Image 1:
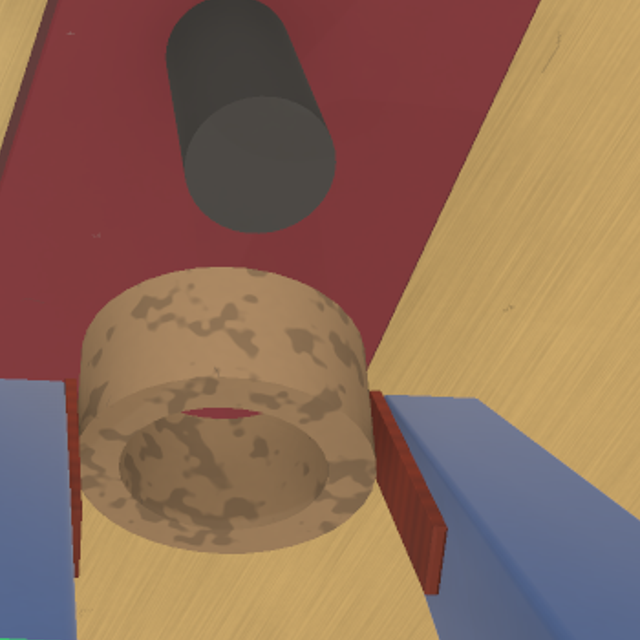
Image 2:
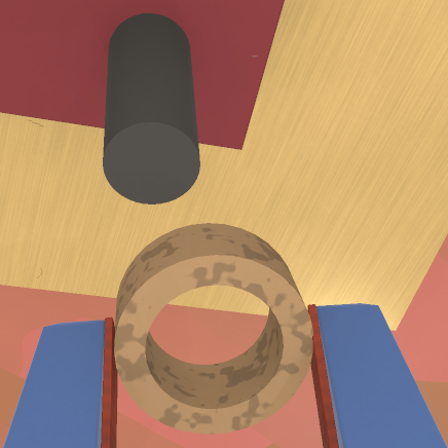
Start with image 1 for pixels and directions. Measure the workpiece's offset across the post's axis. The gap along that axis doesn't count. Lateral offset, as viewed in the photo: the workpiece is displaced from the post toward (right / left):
Left
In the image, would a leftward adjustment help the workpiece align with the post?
No
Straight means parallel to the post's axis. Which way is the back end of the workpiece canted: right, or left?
It's canted left.
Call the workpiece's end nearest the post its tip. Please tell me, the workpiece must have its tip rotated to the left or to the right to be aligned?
To the left.
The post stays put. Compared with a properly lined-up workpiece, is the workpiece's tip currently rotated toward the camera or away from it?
The tip is rotated 19° toward the camera.
